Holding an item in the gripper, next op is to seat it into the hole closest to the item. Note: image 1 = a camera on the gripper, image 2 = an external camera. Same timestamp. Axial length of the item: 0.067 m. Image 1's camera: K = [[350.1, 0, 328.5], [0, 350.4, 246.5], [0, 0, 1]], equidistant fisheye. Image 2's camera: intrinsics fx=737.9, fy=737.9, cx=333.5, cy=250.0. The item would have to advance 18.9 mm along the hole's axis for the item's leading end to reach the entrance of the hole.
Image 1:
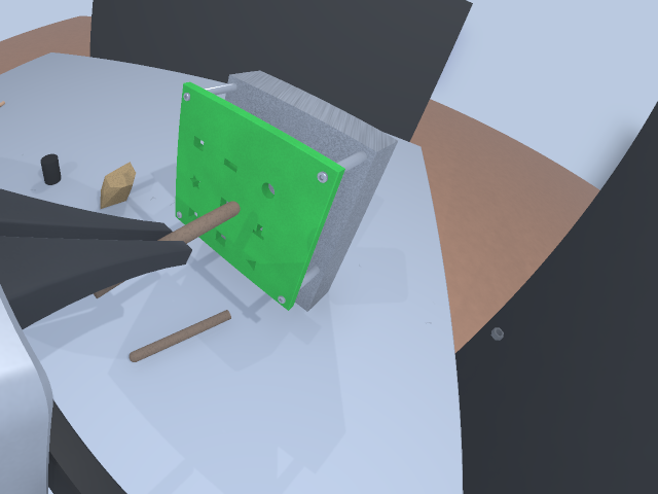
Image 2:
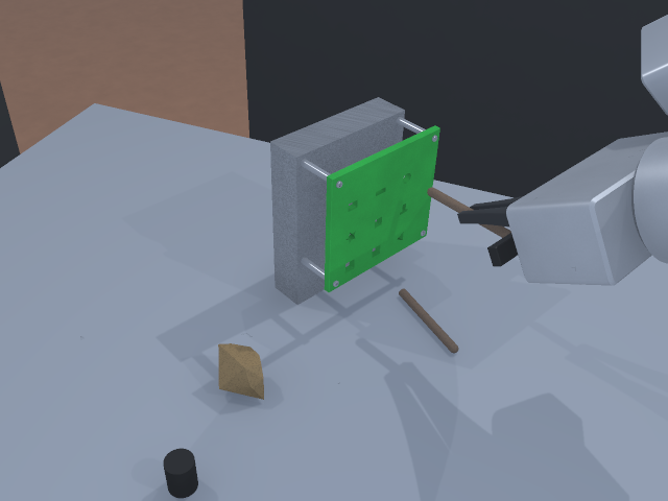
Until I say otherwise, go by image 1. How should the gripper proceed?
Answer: It's lined up and straight, so slide it straight in.
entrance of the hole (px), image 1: [268, 190]
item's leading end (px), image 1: [237, 206]
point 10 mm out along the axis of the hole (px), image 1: [252, 198]
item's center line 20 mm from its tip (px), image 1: [200, 226]
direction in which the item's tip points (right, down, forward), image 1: [0.54, -0.45, 0.72]
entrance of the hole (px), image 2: [407, 178]
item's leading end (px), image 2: [428, 190]
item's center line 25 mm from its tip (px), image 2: [458, 206]
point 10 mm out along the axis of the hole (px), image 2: [418, 184]
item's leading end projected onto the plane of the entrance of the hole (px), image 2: [407, 178]
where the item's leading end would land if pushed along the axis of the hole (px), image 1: [268, 190]

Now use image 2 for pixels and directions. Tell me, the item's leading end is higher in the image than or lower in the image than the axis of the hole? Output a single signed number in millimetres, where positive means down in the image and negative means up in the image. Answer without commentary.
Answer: -0.1

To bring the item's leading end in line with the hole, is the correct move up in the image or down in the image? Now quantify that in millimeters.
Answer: 0.1 mm down
